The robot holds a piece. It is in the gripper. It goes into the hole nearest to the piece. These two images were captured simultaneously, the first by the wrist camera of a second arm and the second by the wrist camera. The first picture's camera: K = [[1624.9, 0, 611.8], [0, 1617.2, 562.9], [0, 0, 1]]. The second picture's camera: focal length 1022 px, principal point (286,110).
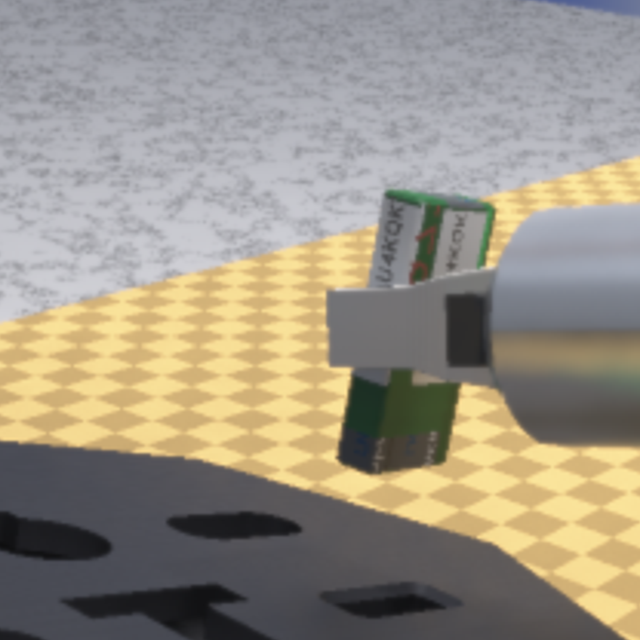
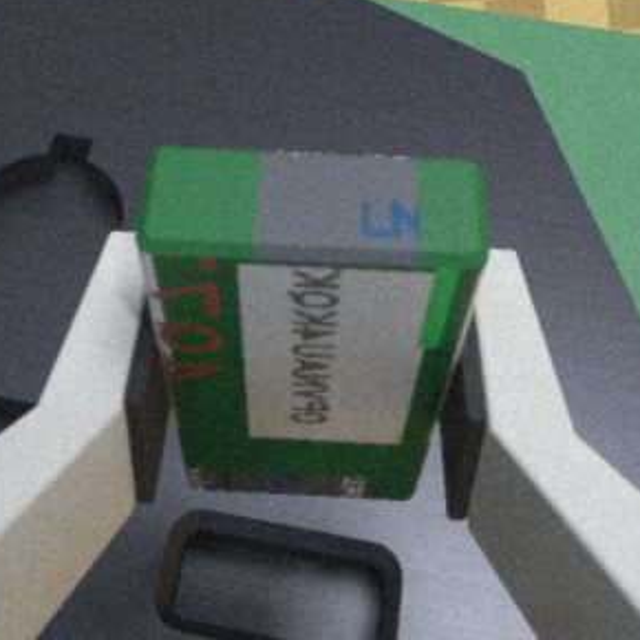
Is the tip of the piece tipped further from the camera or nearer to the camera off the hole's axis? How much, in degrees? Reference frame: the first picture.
further, 2°
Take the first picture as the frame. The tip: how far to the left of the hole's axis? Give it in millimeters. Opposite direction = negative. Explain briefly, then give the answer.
Tip at (391,463), hole at (392,599)
Gap along the axis ≈ 25.2 mm
Pushed straight in, it lands at (367,586)
Its miss has a component of 27.0 px to the left
Scale that way ≈ 5.19 px/mm
Offset = 27.0 / 5.19 = 5.2 mm
=> 5.2
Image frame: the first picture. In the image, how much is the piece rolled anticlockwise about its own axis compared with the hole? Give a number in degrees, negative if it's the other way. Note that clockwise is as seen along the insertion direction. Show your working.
Across its tip, its midline runs from (376,458) to (407,469)
Matched to the hole, that would run from (377,457) to (405,470)
So it's rolled about 7° anticlockwise
=> 7
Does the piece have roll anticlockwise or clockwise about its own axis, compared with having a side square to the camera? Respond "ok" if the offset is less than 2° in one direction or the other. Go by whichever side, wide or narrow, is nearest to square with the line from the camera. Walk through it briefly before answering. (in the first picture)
Across its tip, its midline runs from (376,458) to (407,469)
Square to the camera, that would run from (371,460) to (411,467)
So it's rolled about 35° clockwise
=> clockwise
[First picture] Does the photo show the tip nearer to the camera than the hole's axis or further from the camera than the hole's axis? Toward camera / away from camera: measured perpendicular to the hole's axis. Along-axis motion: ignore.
further
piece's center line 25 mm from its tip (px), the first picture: (415,337)
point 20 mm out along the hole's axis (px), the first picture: (412,500)
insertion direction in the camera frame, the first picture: [-0.22, 0.94, 0.25]
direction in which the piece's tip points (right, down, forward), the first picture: [-0.22, 0.93, 0.28]
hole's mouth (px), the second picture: (280,585)
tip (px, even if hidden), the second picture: (302,455)
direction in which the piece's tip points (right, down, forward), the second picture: [0.00, 0.62, 0.79]
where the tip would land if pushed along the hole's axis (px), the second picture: (293,526)
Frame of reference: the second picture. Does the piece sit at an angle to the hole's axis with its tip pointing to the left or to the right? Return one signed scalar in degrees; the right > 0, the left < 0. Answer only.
2
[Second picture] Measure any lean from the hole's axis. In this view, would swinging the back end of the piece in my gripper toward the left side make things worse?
Yes
